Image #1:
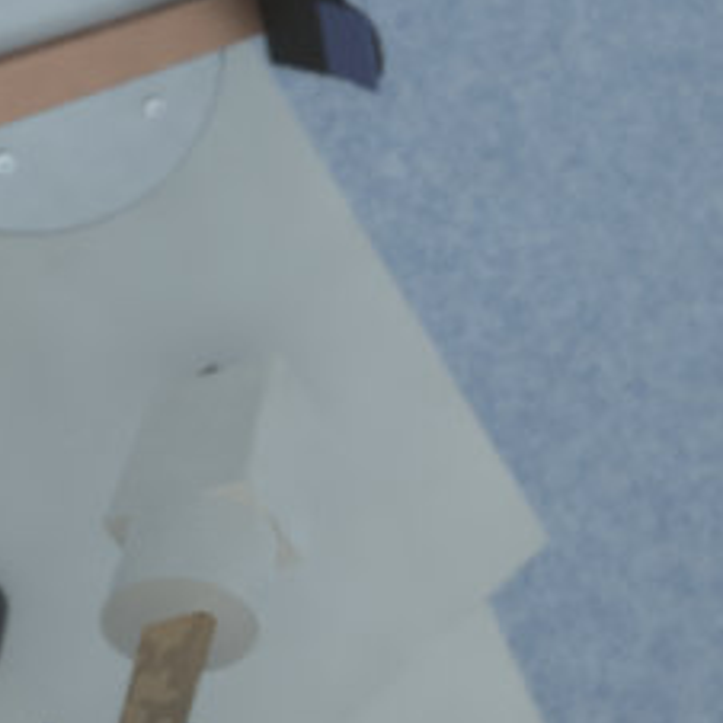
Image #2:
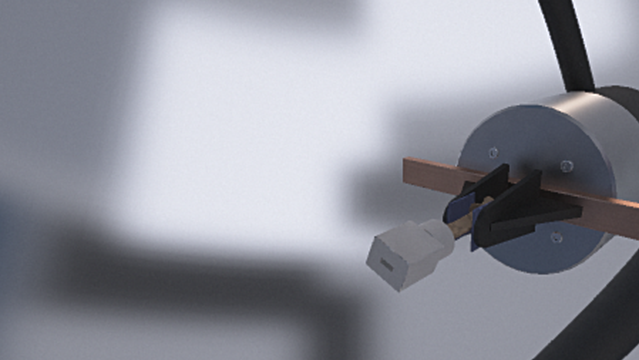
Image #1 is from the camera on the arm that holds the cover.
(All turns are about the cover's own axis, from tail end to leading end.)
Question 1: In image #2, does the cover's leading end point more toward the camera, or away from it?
Toward
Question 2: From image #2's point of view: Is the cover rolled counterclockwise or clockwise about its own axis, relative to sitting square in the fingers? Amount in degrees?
22° clockwise
